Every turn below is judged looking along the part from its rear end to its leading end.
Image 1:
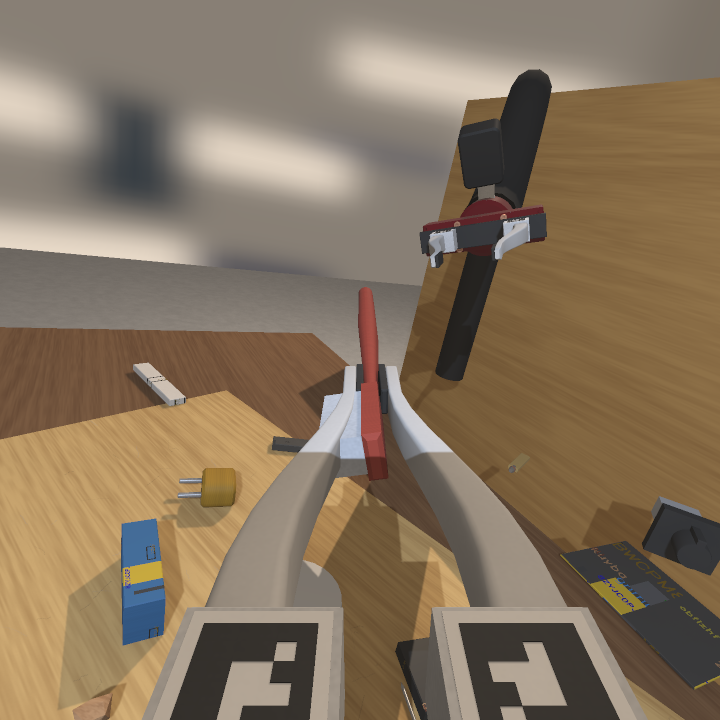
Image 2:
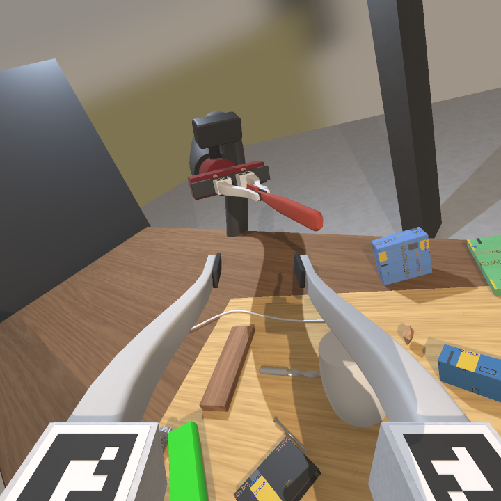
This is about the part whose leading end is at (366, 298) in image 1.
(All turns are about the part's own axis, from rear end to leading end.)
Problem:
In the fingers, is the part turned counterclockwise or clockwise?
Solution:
Counterclockwise
